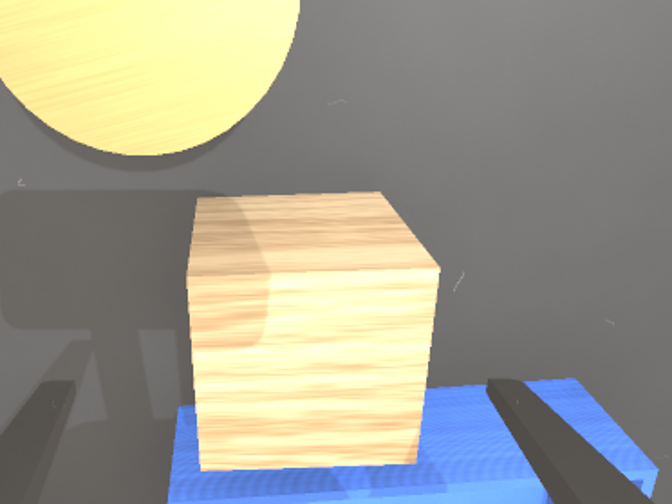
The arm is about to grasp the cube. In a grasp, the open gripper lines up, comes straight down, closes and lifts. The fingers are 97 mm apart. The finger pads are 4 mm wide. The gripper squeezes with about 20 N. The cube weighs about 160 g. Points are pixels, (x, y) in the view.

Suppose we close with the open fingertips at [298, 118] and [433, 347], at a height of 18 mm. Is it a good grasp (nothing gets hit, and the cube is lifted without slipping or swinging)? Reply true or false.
false
